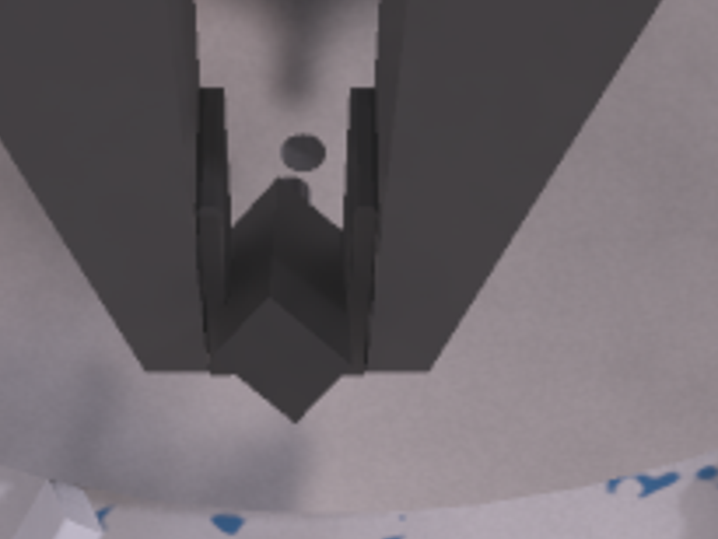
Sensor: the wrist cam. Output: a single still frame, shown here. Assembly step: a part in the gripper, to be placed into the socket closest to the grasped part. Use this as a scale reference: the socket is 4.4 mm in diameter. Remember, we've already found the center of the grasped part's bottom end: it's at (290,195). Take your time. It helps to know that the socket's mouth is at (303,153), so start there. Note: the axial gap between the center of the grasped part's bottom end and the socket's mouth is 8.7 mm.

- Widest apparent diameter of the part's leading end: 42 px
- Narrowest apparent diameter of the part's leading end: 40 px
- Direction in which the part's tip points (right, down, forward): [0.02, -0.35, 0.94]
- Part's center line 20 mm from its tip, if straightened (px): (284,336)
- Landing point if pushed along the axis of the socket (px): (292,142)
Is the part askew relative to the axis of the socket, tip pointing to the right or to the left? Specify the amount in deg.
0°
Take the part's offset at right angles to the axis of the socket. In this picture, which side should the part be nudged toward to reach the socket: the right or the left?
It should be nudged toward the right.
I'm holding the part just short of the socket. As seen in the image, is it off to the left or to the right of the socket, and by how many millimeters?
To the left, 1.0 mm
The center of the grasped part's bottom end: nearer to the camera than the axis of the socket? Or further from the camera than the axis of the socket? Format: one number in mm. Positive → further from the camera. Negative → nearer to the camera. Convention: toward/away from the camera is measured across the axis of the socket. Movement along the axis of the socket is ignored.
-1.2
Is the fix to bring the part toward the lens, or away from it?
Away from the lens, 1.2 mm.
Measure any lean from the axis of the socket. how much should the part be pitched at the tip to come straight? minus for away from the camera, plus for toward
+19°
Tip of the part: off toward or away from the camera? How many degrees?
Away, 19°
